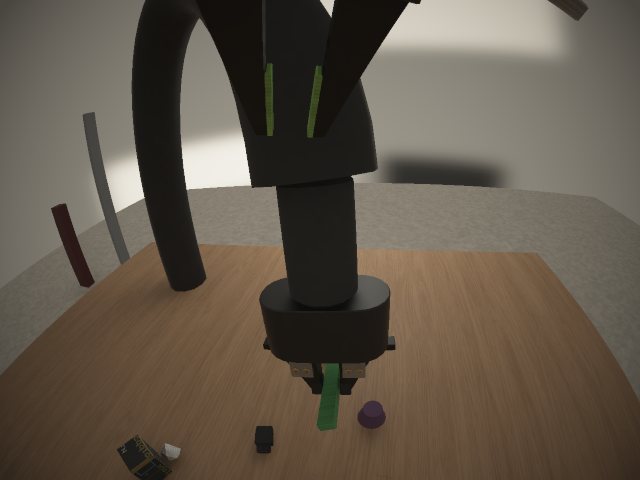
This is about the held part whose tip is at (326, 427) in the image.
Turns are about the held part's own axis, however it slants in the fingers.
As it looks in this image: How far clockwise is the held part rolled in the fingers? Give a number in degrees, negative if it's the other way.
-17
